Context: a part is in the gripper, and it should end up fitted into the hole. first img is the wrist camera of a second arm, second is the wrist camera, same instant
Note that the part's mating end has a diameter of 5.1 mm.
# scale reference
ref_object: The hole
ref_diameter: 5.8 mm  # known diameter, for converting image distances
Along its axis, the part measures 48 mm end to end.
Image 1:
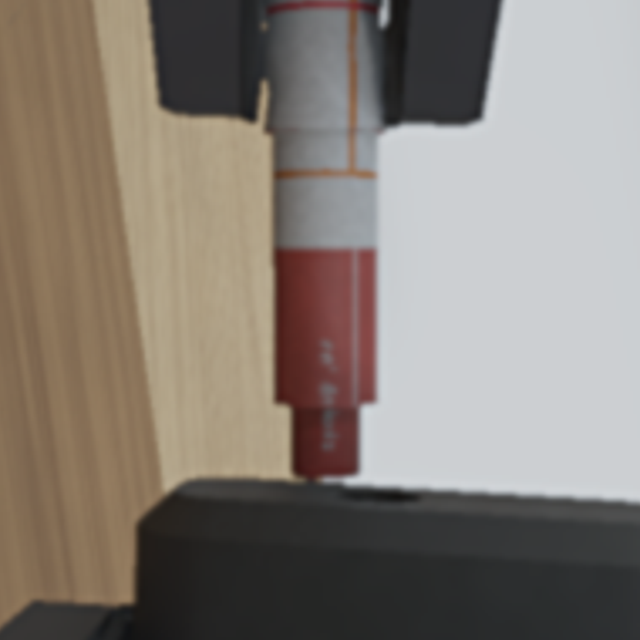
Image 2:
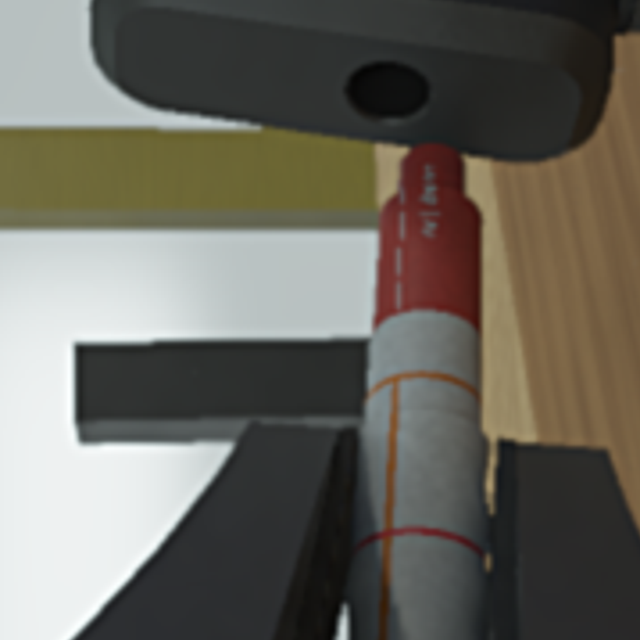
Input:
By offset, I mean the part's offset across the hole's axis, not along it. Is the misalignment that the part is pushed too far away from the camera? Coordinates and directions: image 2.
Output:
Yes

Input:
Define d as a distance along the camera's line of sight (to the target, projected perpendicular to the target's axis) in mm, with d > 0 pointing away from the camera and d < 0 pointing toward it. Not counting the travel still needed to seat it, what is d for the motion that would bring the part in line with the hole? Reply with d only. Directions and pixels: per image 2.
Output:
-6.8

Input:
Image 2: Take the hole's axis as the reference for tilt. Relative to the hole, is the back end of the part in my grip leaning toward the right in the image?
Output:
Yes

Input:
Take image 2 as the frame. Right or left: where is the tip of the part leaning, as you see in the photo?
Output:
left

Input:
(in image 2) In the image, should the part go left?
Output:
Yes
